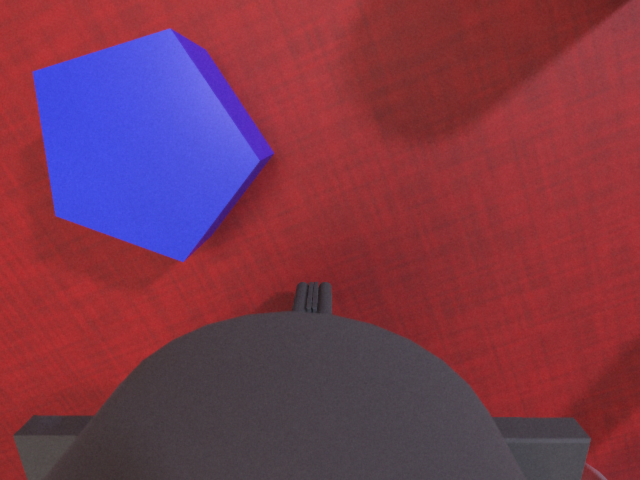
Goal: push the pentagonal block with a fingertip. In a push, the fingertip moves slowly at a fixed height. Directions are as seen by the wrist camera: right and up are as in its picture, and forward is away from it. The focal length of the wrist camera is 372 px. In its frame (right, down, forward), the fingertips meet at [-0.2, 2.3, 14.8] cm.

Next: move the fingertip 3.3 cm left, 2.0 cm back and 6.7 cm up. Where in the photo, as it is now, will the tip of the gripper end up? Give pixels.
[218, 111]

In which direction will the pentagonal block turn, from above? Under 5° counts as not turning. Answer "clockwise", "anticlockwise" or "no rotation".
anticlockwise
